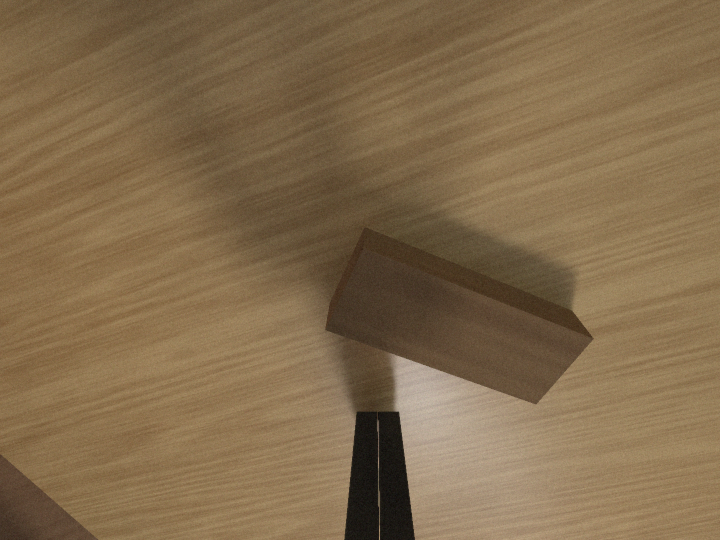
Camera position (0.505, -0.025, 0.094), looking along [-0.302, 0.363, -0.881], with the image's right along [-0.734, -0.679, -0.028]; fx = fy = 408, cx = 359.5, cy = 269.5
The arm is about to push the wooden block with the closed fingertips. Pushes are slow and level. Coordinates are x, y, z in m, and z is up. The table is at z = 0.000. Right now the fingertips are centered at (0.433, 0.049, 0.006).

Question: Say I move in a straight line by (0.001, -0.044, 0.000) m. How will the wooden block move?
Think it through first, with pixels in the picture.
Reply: The push goes from (378, 431) to (489, 349).
In the picture, it goes mostly right.
The center of mass is at (454, 319).
The push's line passes below the center of mass.
Pushing right, below the center of mass, turns it counterclockwise.
Answer: It slides, and turns counterclockwise by about 30° (seen from above).
